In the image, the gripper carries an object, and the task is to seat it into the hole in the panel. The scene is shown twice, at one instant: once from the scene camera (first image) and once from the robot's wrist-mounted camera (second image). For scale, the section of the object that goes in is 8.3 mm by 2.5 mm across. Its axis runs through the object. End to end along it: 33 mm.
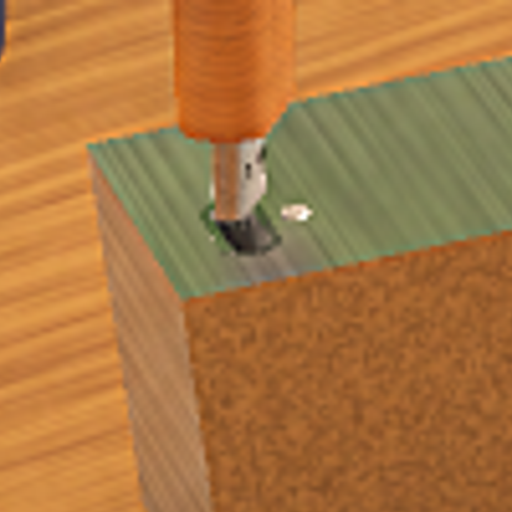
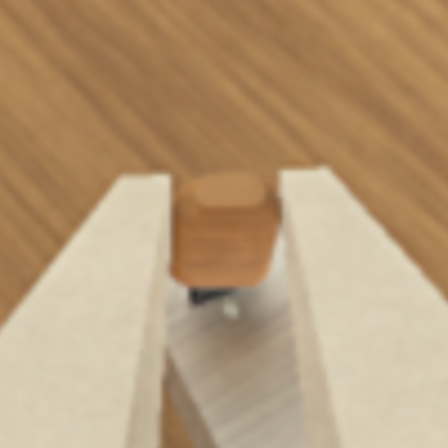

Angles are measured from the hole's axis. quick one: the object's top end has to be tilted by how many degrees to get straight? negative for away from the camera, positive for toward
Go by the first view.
+5°

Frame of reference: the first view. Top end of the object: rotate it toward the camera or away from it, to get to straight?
Toward

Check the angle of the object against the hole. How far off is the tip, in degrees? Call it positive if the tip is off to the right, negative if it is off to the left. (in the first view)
-6°

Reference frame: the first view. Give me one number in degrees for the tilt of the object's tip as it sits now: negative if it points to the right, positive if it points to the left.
+6°

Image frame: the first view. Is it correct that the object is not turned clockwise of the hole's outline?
No

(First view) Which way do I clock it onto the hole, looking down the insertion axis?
Counterclockwise

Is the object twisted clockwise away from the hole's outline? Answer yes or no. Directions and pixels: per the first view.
Yes
